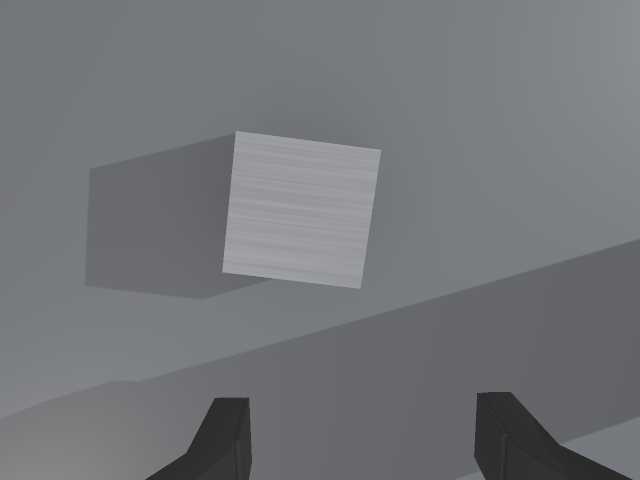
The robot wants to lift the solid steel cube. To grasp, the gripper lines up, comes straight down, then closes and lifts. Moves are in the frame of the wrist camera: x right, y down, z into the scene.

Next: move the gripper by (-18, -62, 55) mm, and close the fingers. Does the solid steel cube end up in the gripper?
Yes.
